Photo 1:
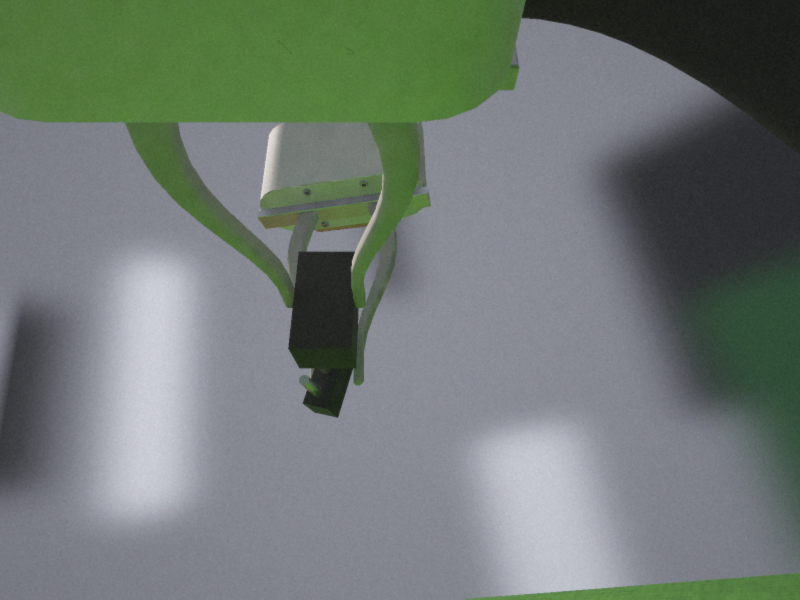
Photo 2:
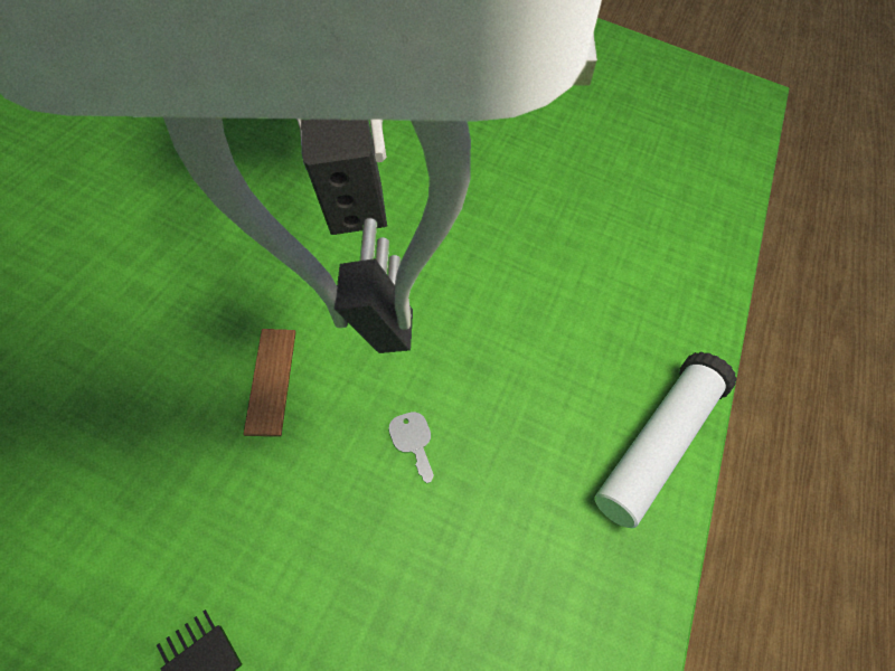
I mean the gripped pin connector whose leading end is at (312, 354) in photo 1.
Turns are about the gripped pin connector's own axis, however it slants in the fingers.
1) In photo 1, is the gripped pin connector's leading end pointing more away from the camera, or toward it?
Toward
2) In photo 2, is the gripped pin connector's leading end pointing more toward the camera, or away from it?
Away
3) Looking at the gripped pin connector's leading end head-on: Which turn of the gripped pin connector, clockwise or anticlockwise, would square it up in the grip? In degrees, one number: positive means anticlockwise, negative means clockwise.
16
